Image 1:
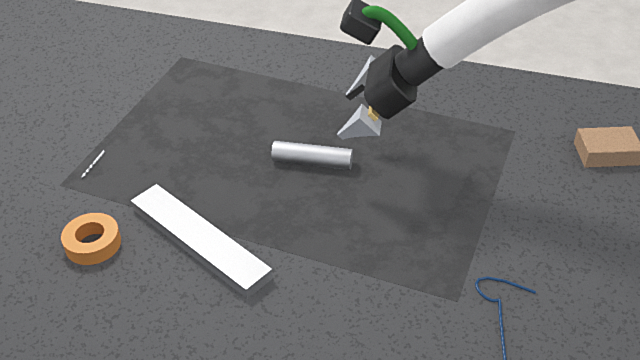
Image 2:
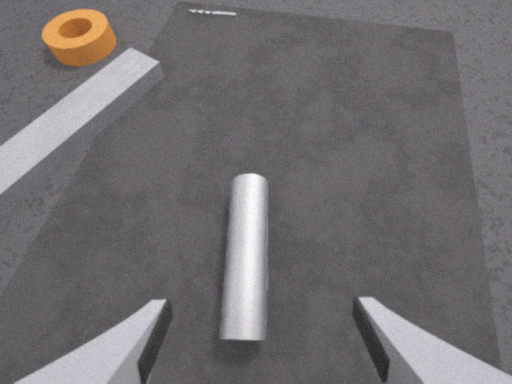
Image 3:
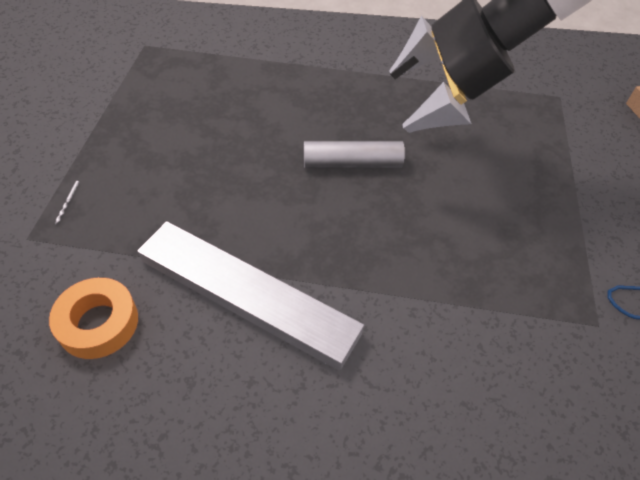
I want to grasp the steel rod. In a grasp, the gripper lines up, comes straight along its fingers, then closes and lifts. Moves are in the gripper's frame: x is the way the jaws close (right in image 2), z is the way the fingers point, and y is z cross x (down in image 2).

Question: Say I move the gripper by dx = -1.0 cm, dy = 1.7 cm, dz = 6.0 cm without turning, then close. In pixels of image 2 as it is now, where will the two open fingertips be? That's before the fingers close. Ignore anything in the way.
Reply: [188, 262] and [302, 261]

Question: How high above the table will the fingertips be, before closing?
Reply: 1.6 cm

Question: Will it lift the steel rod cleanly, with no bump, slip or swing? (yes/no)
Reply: yes

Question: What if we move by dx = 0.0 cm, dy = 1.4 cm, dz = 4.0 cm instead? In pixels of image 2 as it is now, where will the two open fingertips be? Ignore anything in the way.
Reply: [196, 277] and [326, 276]

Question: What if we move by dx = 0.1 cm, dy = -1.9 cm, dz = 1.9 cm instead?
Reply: [181, 239] and [343, 237]

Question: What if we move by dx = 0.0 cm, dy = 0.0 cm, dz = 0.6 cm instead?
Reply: [176, 298] and [347, 296]

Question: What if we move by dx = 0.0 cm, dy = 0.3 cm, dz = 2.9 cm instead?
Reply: [191, 270] and [333, 268]

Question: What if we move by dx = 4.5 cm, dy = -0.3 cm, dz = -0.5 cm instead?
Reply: [291, 309] and [483, 306]

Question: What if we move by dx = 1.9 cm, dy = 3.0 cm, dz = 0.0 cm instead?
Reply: [225, 369] and [392, 367]
